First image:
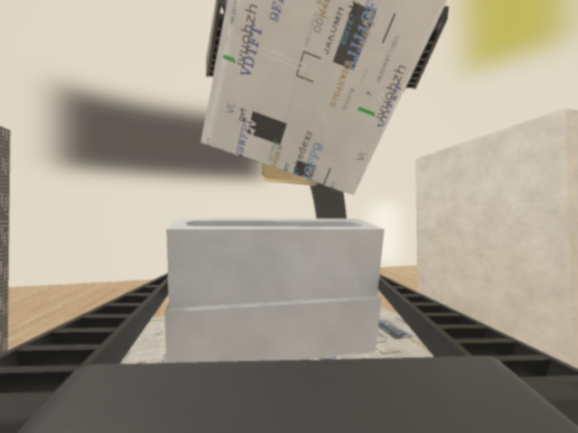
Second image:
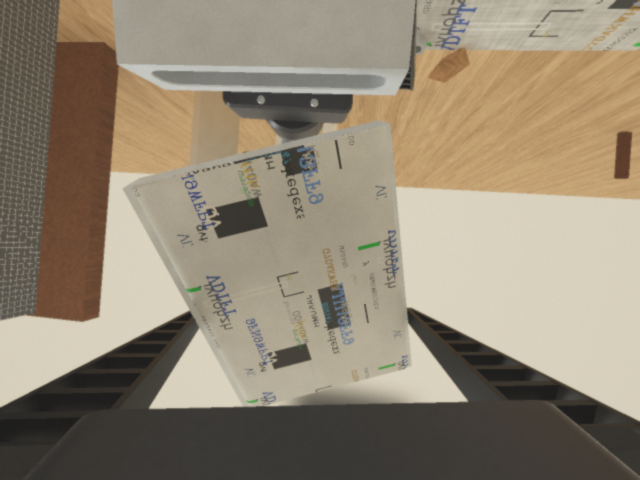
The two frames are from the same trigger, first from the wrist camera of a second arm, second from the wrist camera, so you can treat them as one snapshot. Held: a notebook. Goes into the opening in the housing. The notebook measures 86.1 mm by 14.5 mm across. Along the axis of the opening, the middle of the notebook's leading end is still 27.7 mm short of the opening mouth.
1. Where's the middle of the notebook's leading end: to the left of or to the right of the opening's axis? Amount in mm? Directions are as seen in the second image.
left, 2.4 mm

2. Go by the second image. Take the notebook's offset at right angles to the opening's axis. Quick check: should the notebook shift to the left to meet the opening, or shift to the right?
It should shift to the right.
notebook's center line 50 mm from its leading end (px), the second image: (297, 274)
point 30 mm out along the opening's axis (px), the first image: (282, 161)
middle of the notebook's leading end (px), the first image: (281, 167)
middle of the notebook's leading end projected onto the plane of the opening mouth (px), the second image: (261, 59)
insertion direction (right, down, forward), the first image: [-0.05, 0.98, 0.17]
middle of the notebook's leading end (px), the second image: (260, 151)
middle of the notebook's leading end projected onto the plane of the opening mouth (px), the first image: (279, 216)

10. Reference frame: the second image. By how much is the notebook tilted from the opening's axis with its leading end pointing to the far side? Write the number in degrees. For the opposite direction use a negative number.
-15

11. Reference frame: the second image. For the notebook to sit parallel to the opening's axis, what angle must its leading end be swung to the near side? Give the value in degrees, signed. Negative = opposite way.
-15
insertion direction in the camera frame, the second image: [0.05, -0.98, -0.19]

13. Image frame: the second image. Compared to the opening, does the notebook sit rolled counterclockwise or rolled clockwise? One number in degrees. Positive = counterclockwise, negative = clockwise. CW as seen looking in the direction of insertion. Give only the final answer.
-11

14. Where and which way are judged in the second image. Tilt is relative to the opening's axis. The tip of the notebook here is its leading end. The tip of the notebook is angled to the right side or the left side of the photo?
It is angled to the left side.

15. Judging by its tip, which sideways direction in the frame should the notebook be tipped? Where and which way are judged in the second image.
Right
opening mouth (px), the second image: (268, 81)
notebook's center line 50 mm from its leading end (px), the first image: (314, 68)

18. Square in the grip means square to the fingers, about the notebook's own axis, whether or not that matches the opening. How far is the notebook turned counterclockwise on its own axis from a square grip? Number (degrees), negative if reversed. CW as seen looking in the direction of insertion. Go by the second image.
-4
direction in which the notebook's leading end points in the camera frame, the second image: [-0.20, -0.86, -0.47]

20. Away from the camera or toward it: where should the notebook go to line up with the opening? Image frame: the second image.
Away from it

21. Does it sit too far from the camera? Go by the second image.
No.
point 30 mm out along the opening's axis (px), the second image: (267, 163)
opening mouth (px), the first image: (280, 223)
